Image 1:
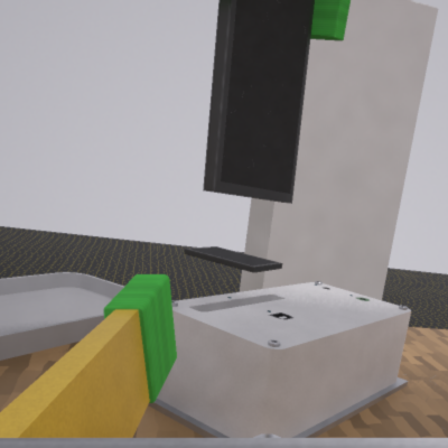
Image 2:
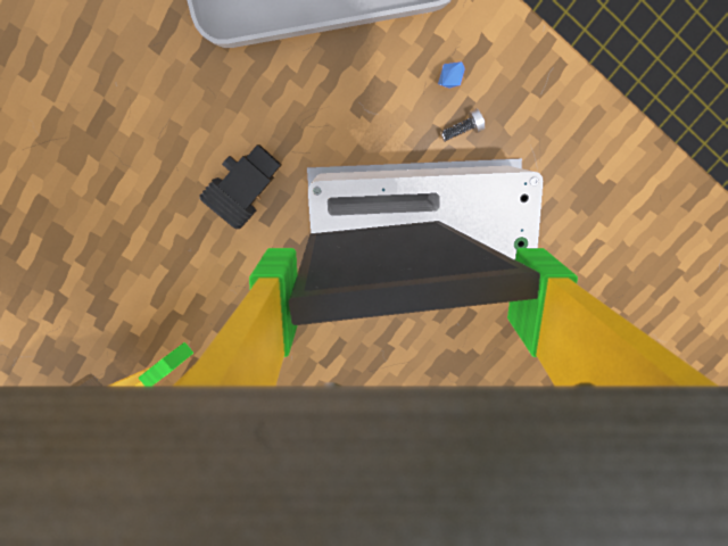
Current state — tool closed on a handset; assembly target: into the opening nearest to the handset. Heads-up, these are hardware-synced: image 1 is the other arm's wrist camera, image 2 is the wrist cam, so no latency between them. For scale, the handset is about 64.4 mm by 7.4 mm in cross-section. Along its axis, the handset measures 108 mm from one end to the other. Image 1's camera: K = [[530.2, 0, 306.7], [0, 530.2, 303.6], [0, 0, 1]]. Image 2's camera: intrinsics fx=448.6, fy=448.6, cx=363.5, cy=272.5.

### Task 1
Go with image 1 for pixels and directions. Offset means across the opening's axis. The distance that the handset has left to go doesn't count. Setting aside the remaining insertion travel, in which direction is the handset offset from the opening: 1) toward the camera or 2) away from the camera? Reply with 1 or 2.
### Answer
1

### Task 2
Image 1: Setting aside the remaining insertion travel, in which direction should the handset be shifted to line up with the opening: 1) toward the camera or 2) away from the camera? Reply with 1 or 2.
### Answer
2

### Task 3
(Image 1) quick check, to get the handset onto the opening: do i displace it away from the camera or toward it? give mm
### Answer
away from the camera, 9.4 mm

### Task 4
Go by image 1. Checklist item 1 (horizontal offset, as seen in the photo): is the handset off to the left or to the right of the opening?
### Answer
Left

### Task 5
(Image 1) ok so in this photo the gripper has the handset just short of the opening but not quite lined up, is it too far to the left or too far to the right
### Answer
too far to the left

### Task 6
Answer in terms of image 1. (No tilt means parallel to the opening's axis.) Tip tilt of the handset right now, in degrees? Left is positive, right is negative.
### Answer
-2°

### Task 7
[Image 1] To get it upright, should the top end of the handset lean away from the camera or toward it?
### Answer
toward

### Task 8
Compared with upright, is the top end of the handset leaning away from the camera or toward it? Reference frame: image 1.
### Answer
away

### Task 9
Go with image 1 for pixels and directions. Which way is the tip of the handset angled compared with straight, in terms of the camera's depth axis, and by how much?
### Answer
Toward the camera, 5°
